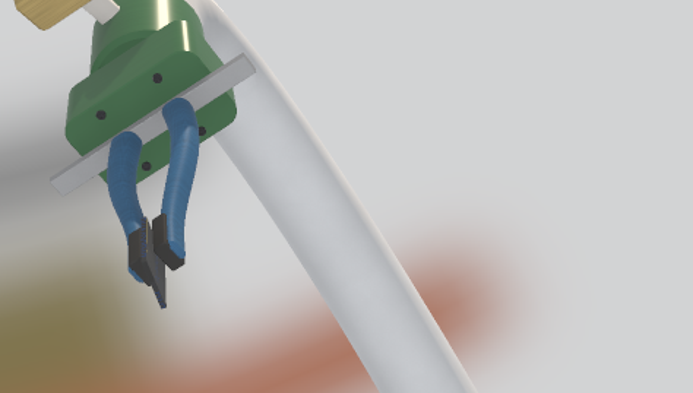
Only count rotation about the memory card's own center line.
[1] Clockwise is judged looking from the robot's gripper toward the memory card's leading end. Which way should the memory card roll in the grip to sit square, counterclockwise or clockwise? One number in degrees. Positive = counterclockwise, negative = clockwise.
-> -18
